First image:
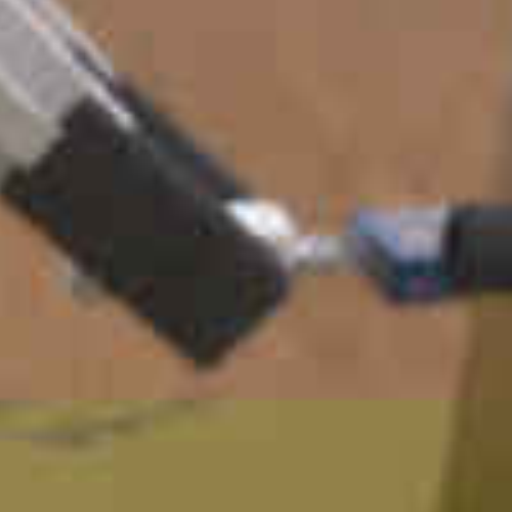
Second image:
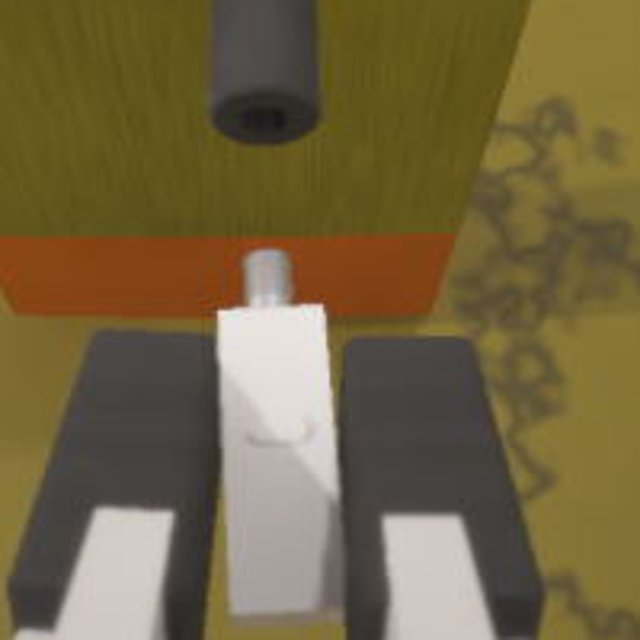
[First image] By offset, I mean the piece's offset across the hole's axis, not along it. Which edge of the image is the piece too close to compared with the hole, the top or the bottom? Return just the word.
bottom
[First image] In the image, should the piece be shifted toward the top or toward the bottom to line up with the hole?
Toward the top
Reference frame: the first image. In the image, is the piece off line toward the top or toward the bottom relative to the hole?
Toward the bottom
